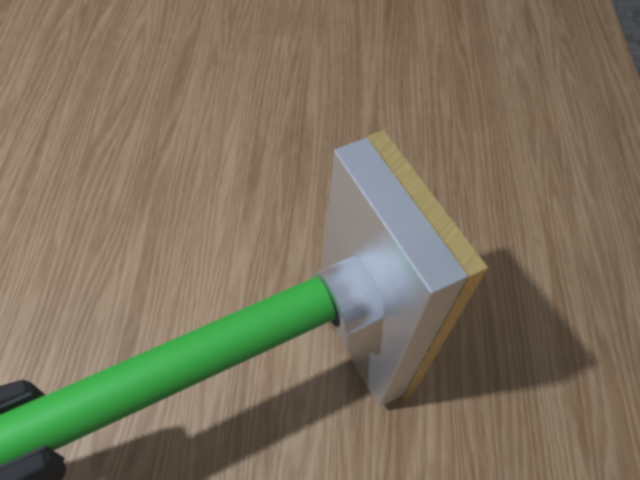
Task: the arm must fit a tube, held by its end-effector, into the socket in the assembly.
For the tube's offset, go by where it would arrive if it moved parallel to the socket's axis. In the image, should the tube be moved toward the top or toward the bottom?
Bottom
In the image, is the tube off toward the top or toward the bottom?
Top
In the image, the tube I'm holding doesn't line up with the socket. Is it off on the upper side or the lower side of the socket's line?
upper
